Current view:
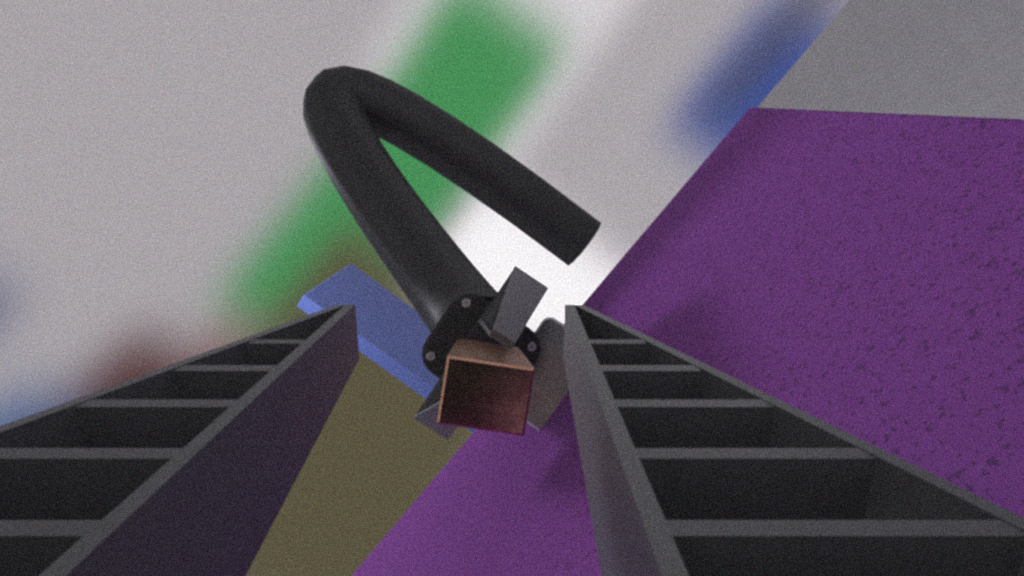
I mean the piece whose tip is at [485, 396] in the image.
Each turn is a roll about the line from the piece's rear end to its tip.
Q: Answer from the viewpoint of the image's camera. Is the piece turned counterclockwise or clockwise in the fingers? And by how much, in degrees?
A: 24.8 degrees counterclockwise
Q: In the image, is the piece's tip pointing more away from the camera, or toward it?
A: Toward
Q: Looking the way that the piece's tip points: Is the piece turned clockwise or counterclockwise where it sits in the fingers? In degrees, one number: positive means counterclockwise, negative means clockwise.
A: -24.8
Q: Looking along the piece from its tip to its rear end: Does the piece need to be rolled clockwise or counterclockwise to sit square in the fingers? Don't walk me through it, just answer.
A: Clockwise
